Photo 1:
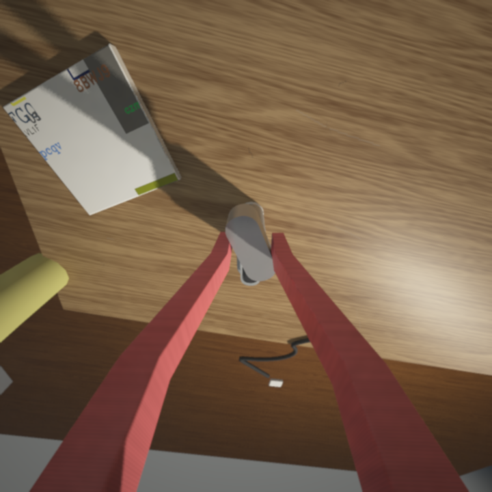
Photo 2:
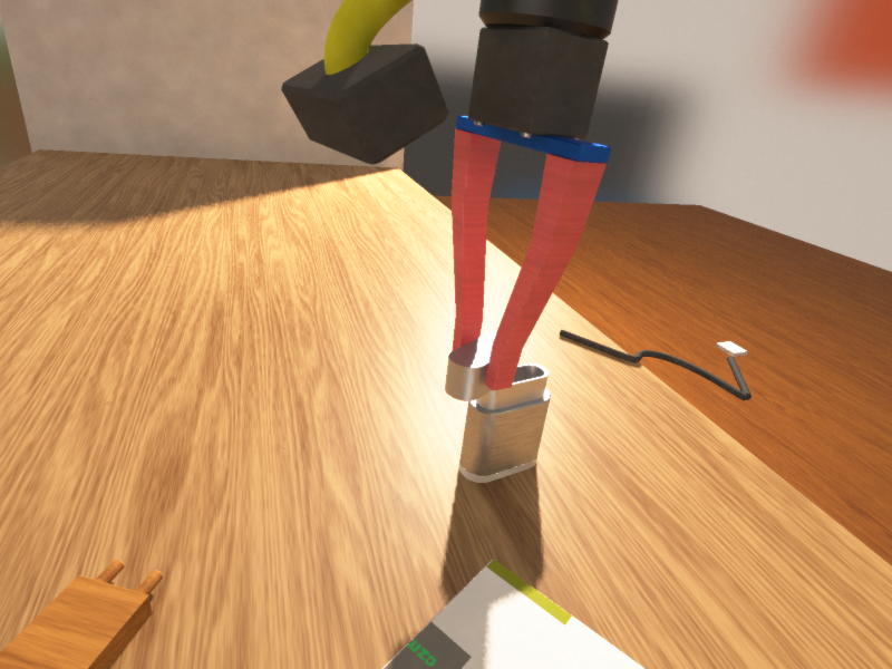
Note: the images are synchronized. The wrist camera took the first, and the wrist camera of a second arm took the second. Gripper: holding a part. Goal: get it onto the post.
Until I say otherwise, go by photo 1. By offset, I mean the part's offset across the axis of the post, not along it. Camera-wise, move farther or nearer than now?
Farther
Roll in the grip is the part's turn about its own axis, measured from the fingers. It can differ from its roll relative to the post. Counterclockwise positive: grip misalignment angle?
+22.1°
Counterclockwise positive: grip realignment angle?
-22.1°
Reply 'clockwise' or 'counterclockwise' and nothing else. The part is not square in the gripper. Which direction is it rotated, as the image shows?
counterclockwise
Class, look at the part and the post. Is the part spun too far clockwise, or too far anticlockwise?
anticlockwise
